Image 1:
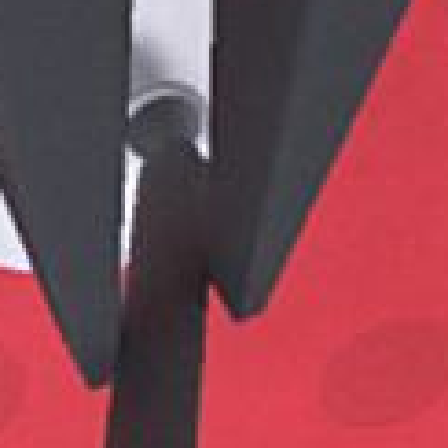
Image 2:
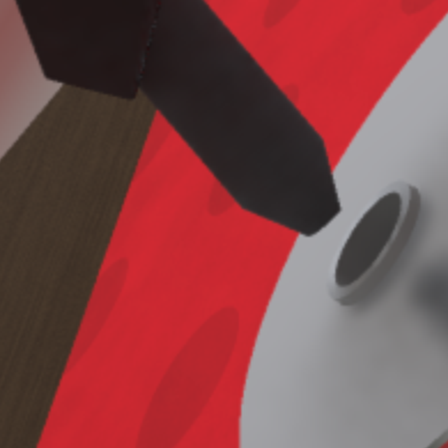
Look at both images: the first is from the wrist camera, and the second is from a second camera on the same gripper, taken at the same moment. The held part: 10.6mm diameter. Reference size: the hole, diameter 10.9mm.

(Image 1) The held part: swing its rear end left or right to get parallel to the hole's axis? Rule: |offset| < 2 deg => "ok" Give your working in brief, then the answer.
Tip at (180, 148)
50 mm back along its center line: (151, 442)
If it were straight, that would be at (293, 413)
The difference has a component of 142.7 px left
At about 9.03 px/mm, that's 142.7 / 9.03 = 15.8 mm
Its rear end leans asin(15.8 / 50) = 18° that way, so its tip points right
Answer: Right
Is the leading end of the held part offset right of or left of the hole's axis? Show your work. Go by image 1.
Tip at (180, 148), hole at (163, 129)
Gap along the axis ≈ 4.7 mm
Pushed straight in, it lands at (171, 127)
Its miss has a component of 7.7 px right
Scale that way ≈ 7.4 px/mm
Offset = 7.7 / 7.4 = 1.0 mm
Answer: Right
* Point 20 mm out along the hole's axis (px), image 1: (202, 221)
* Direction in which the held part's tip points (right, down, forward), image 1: [0.08, -0.72, 0.69]
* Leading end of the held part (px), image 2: (324, 222)
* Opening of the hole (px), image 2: (367, 239)
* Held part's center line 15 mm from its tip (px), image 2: (225, 106)
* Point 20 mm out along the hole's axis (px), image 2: (202, 130)
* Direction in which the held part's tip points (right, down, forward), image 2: [0.65, 0.76, -0.04]
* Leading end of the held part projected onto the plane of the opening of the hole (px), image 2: (363, 248)
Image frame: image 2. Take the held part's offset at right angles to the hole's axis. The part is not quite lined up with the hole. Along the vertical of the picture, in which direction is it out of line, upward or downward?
Downward
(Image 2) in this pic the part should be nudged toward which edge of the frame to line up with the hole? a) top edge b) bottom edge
a
